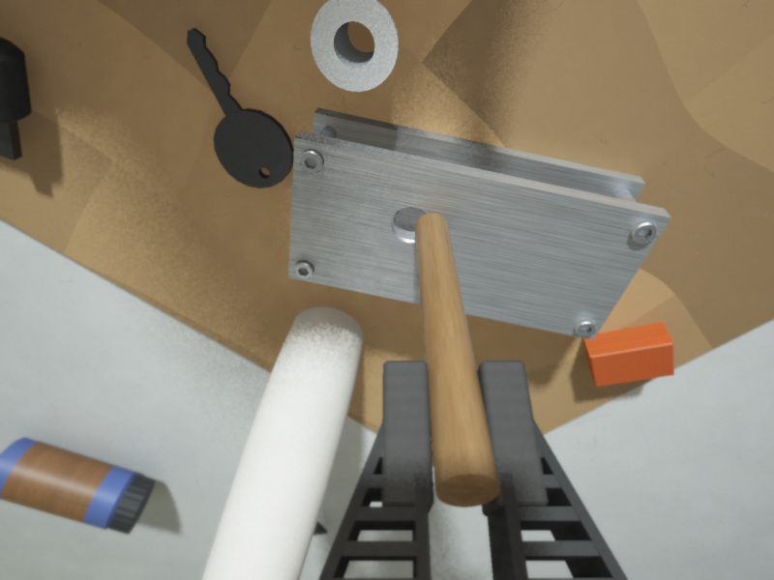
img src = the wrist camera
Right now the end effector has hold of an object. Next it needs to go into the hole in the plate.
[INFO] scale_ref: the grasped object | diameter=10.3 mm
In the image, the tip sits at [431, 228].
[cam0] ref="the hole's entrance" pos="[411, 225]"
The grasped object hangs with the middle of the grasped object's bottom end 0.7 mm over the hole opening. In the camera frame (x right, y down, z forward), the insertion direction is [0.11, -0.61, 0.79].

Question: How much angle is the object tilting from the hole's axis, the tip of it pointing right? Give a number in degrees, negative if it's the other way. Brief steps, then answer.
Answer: Tip at [431, 228]
50 mm back along its center line: [447, 342]
If it were straight, that would be at [422, 343]
The difference has a component of 24.4 px right
At about 4.56 px/mm, that's 24.4 / 4.56 = 5.4 mm
Its tail end leans asin(5.4 / 50) = 6° that way, so its tip points left
Final answer: -6

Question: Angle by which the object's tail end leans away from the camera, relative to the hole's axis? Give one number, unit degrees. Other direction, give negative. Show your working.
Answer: If it were straight, the object would be seen about 30° from end-on
It's seen about 30° from end-on
Its tail end leans 30 - 30 = 0°
Final answer: 0
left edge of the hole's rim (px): [393, 223]
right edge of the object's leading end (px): [448, 228]
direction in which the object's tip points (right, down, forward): [0.00, -0.61, 0.79]
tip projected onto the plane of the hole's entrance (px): [431, 226]
